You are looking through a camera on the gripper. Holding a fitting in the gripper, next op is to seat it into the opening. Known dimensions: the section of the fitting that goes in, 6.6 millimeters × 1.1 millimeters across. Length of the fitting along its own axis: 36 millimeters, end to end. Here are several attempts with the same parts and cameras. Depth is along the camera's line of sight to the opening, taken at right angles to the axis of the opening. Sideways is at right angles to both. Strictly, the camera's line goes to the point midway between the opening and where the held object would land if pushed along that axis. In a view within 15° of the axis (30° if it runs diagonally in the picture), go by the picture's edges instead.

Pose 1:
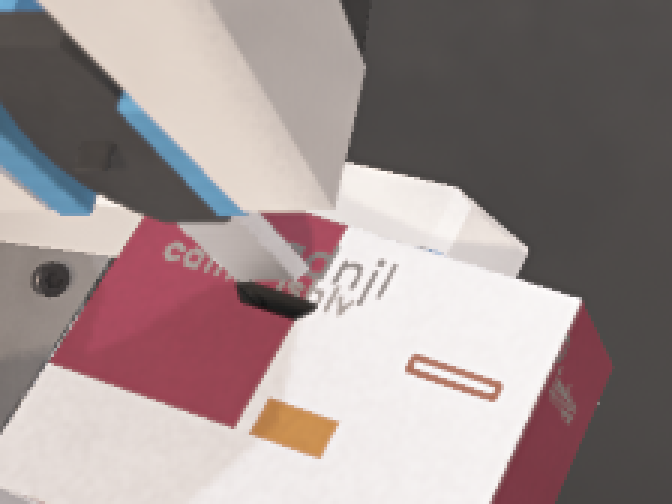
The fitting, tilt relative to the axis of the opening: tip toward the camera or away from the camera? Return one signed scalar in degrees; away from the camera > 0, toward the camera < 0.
0
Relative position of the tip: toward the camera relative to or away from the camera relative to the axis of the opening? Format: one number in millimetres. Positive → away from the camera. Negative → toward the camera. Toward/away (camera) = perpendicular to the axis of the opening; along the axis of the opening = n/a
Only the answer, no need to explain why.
+1.1
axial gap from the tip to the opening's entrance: 1.6 mm

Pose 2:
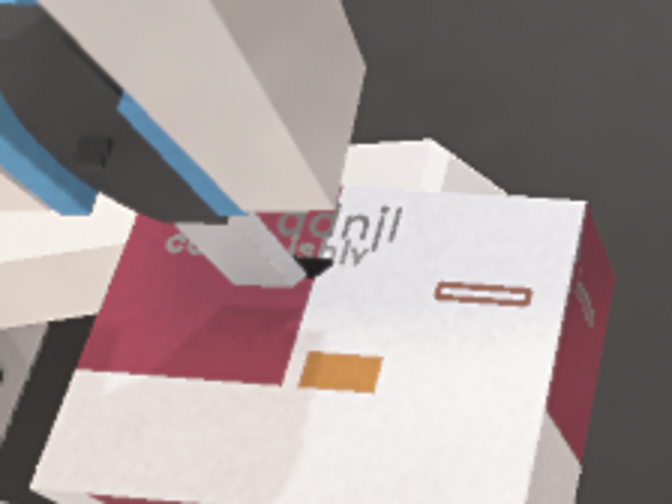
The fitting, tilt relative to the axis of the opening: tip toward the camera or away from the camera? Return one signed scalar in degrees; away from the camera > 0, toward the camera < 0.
0
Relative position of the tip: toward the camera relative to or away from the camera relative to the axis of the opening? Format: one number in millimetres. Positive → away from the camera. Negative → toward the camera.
-1.7
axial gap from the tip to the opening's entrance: 3.1 mm
